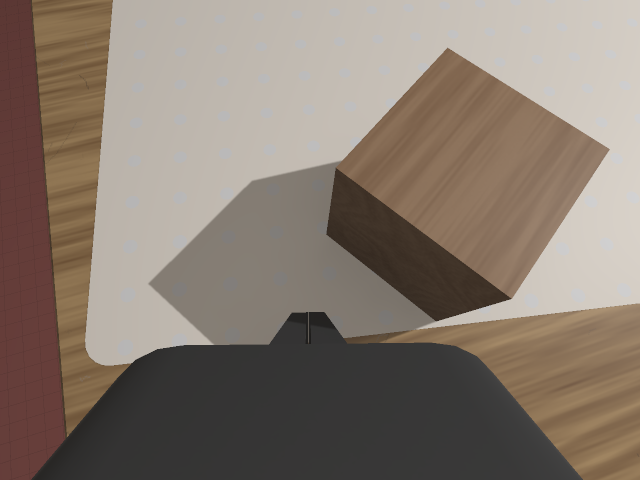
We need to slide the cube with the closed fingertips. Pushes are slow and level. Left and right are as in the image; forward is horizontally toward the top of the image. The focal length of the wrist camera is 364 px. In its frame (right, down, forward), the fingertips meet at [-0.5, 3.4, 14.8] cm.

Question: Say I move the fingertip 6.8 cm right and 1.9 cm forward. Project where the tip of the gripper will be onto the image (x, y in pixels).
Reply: [467, 279]

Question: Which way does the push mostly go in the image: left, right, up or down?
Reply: right

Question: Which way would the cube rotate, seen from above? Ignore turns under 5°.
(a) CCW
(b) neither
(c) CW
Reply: a

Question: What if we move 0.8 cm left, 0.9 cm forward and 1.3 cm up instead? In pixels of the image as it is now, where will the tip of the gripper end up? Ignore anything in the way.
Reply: [287, 296]
